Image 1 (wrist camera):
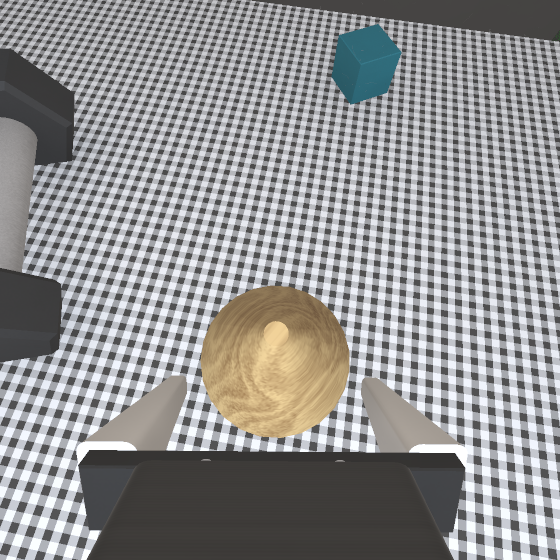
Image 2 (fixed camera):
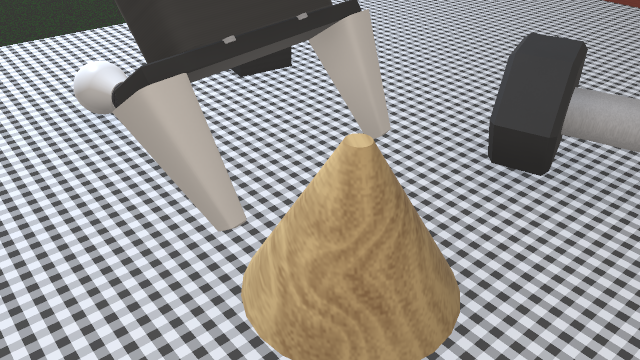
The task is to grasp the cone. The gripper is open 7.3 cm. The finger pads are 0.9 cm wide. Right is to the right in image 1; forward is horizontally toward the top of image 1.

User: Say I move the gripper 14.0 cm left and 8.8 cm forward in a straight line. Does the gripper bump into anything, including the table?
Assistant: Yes.
